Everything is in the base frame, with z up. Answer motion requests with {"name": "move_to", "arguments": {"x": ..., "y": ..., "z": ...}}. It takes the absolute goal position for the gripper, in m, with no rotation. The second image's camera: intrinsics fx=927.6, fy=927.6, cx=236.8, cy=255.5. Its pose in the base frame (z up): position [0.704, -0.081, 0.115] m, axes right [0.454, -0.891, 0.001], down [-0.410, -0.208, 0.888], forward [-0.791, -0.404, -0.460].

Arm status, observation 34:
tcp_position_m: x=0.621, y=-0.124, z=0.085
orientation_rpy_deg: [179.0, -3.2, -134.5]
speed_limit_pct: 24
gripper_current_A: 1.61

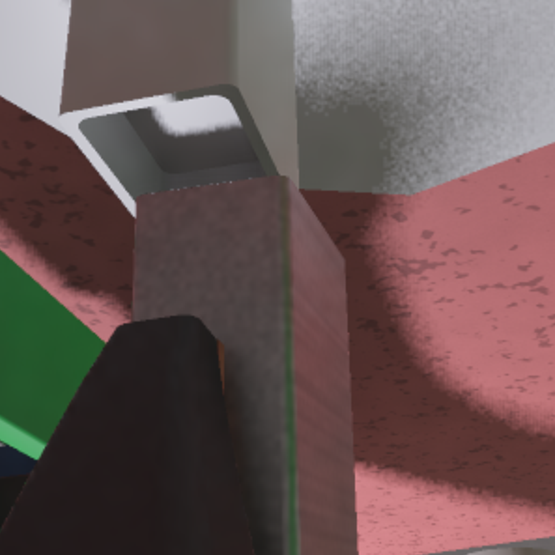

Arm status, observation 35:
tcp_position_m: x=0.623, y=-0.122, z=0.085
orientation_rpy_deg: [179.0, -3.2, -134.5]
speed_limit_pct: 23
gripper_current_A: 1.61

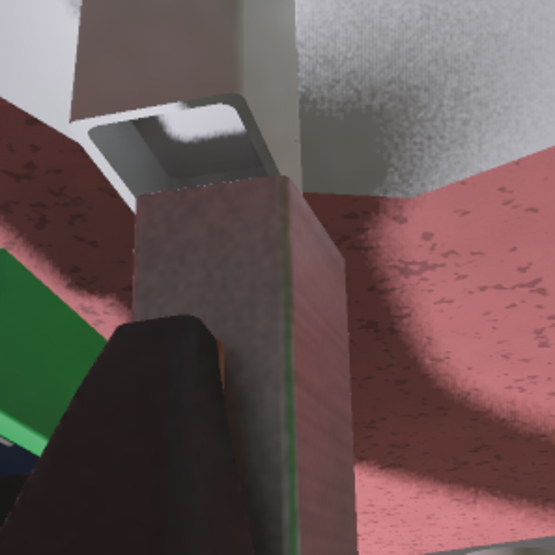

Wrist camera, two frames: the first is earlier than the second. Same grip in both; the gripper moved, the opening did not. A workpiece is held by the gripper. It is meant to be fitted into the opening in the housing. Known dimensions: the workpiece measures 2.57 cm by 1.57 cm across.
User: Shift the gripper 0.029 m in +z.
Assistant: {"name": "move_to", "arguments": {"x": 0.623, "y": -0.122, "z": 0.114}}
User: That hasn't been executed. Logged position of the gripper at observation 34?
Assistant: x=0.621, y=-0.124, z=0.085
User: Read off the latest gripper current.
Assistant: 1.61 A
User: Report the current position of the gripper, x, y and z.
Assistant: x=0.623, y=-0.122, z=0.085
